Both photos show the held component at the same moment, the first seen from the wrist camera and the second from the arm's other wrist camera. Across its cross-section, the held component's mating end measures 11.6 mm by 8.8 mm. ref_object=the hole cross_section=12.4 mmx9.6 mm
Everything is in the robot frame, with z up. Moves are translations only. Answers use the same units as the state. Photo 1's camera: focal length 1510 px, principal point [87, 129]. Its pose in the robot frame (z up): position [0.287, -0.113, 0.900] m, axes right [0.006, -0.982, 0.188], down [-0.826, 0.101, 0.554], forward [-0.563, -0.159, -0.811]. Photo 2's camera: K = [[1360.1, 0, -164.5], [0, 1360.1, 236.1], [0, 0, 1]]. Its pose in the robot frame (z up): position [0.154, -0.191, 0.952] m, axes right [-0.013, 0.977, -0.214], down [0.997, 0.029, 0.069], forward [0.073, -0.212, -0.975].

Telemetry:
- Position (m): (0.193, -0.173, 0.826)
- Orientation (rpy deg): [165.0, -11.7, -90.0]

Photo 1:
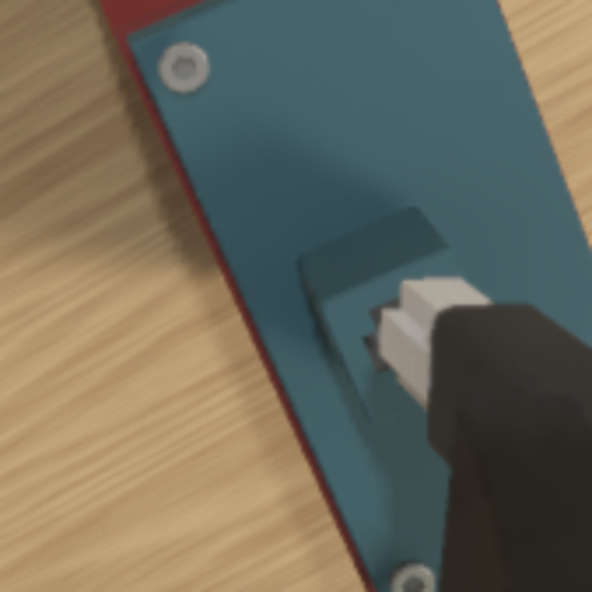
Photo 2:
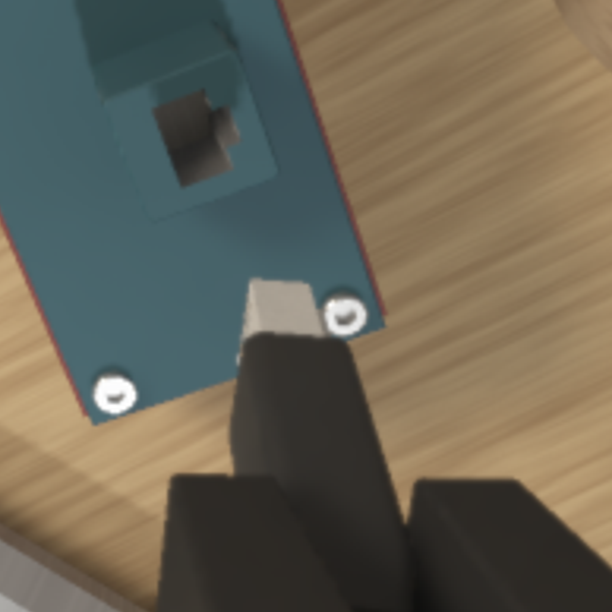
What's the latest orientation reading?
[165.0, -11.7, -90.0]
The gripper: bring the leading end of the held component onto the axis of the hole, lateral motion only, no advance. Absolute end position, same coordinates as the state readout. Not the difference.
(0.180, -0.178, 0.831)
